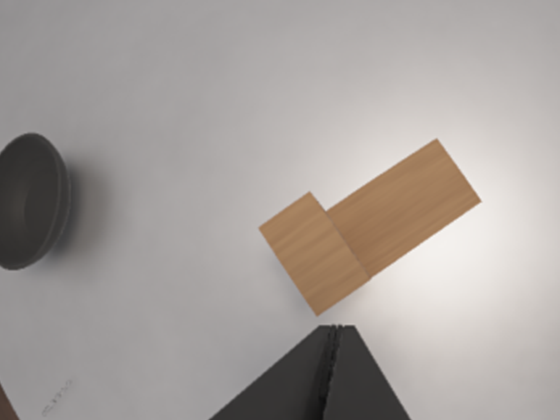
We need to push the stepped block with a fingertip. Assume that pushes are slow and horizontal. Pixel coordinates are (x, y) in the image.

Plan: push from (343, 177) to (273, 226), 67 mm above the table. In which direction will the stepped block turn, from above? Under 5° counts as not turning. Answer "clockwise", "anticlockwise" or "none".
anticlockwise
